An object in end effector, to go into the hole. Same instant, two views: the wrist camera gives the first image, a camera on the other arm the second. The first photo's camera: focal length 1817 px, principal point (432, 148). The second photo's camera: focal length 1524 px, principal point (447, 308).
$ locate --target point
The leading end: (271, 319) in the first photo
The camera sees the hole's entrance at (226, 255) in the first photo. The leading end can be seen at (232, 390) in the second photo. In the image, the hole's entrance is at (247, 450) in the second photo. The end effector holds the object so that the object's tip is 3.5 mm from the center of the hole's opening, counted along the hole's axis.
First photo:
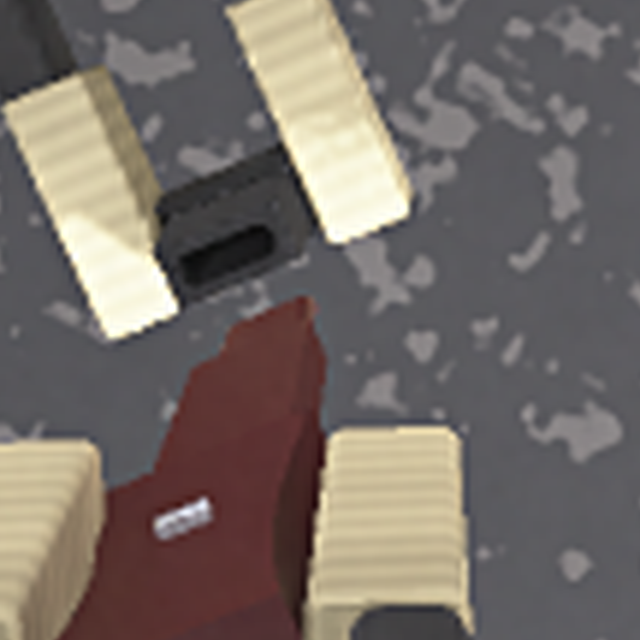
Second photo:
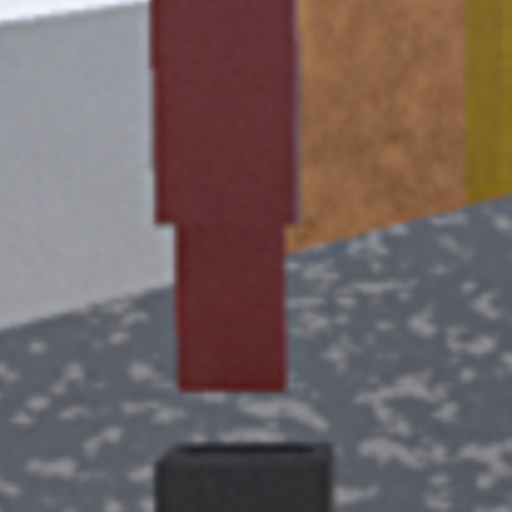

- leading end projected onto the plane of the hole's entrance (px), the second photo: (233, 433)
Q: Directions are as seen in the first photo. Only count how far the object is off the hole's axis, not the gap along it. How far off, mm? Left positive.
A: -6.0 mm
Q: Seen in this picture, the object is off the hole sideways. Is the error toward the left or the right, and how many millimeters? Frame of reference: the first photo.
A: Toward the right, 6.0 mm
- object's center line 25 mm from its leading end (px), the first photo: (248, 406)
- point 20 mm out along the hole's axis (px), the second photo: (243, 188)
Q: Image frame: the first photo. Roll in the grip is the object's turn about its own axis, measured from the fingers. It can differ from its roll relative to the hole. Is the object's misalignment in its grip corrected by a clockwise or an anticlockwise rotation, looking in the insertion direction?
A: Clockwise
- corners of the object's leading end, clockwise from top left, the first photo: (226, 327), (307, 292), (316, 312), (235, 346)
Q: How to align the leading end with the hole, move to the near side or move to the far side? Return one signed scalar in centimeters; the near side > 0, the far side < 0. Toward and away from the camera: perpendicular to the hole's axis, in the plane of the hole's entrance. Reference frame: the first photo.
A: 0.36
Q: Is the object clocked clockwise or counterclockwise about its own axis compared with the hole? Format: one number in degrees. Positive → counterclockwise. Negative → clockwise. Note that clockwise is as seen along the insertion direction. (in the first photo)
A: 0.0
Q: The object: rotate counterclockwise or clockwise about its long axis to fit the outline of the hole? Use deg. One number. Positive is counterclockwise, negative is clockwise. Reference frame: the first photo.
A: 0.0
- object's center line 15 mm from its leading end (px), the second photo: (228, 204)
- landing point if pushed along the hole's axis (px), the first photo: (274, 309)
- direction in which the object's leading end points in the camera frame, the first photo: [-0.01, -0.19, 0.98]
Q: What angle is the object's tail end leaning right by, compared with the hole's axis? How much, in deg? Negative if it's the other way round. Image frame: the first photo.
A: 0.1
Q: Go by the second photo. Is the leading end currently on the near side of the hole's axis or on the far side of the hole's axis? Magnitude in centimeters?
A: 0.69 cm to the far side
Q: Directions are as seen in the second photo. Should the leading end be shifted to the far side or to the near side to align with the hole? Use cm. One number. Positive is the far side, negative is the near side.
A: -0.69
